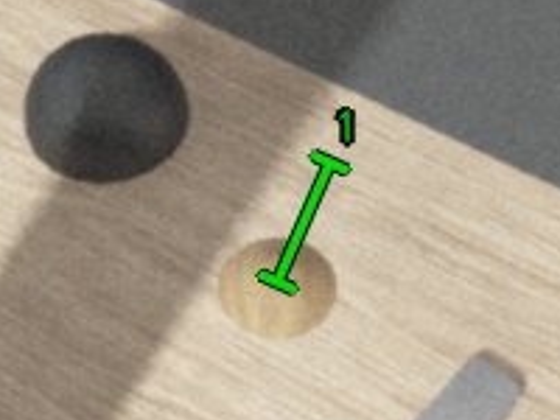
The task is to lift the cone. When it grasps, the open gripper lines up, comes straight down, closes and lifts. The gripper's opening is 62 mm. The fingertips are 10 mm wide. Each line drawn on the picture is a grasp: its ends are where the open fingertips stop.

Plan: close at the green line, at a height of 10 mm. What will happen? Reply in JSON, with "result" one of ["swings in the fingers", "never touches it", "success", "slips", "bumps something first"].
{"result": "bumps something first"}
